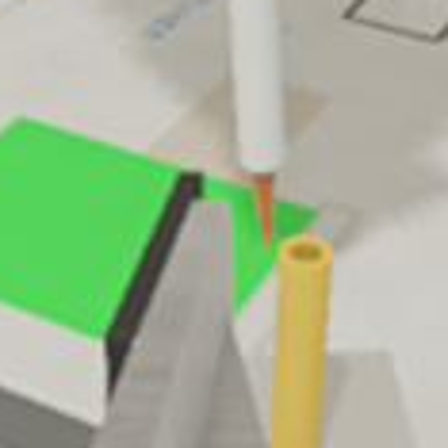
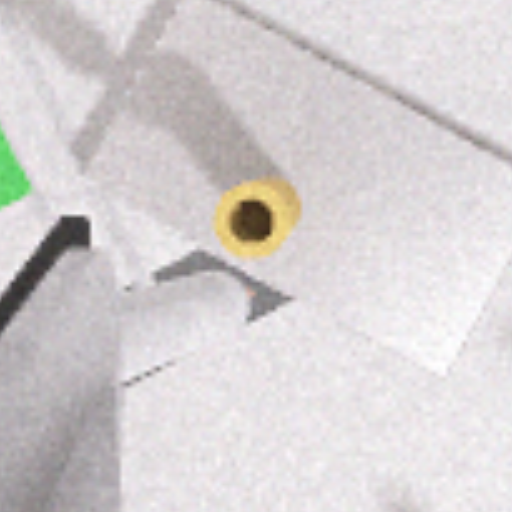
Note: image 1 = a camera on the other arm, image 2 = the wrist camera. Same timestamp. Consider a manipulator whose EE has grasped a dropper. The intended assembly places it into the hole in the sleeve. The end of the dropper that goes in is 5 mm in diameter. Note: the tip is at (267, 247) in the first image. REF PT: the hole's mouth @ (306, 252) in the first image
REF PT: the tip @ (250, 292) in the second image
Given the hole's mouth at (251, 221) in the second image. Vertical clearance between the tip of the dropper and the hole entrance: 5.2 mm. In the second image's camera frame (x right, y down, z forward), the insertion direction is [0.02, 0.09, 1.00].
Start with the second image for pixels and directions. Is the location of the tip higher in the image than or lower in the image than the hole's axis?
Lower
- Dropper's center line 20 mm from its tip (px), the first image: (262, 152)
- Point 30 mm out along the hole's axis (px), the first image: (314, 123)
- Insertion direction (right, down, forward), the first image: [-0.05, 0.89, 0.44]
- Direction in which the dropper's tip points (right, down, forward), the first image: [0.04, 0.95, 0.31]
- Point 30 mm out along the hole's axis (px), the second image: (235, 232)
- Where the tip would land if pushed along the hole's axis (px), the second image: (252, 289)
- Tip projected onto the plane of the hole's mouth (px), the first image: (266, 269)
